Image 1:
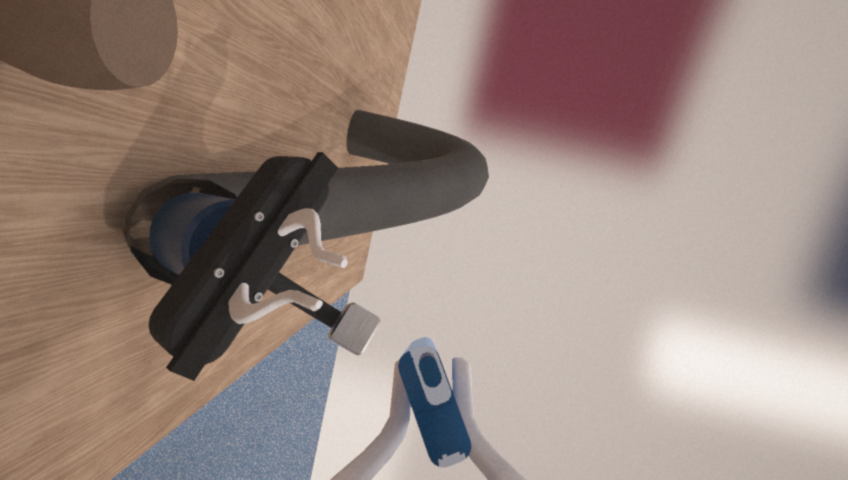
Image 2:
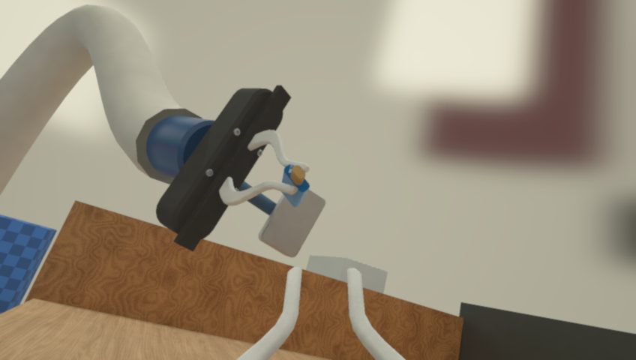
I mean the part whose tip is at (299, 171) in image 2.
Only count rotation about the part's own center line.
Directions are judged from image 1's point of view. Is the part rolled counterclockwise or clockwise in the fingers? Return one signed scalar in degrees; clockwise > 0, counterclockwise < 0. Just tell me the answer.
-22
